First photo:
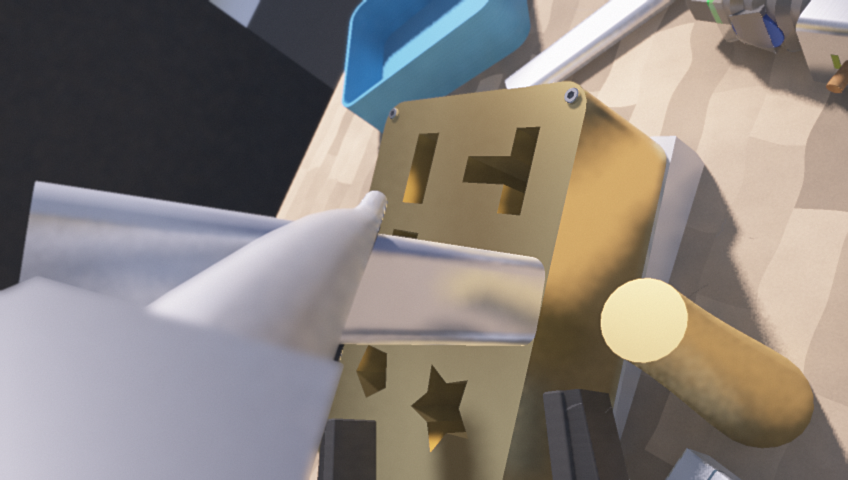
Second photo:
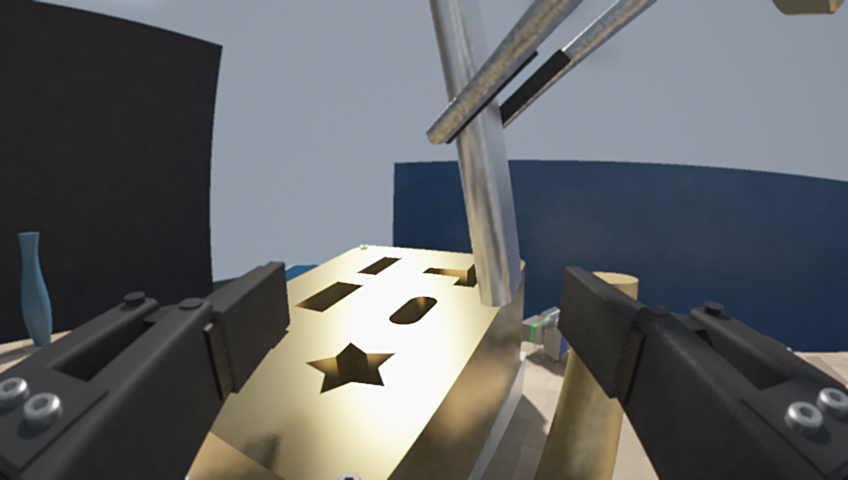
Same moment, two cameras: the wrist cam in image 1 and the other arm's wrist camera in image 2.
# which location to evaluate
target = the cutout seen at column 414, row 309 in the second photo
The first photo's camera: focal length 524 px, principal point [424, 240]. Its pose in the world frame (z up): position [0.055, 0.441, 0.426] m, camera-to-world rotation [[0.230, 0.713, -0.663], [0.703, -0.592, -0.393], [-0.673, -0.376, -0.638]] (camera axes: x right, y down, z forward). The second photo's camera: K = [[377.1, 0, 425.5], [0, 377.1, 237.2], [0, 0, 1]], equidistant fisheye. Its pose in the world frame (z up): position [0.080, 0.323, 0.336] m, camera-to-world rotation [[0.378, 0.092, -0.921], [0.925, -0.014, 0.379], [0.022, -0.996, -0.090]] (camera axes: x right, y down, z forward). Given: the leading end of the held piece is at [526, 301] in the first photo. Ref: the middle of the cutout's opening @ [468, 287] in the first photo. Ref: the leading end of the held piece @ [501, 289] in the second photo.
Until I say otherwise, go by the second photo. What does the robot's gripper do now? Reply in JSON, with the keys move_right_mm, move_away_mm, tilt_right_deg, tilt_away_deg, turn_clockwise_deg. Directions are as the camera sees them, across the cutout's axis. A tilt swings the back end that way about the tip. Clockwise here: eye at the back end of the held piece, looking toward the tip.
{"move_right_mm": -31.5, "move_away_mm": 11.3, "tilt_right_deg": 7, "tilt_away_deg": 3, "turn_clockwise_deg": 0}
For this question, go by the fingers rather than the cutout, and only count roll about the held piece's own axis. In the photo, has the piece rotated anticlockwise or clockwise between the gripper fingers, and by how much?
It has rotated 15° anticlockwise between the fingers.
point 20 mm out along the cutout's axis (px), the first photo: [425, 278]
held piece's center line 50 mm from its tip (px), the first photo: [370, 288]
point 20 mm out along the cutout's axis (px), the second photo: [410, 259]
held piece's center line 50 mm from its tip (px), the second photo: [480, 138]
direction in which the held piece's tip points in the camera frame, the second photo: [0.18, 0.94, 0.29]
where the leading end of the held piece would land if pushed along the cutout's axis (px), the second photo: [501, 320]
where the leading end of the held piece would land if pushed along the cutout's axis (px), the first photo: [550, 306]
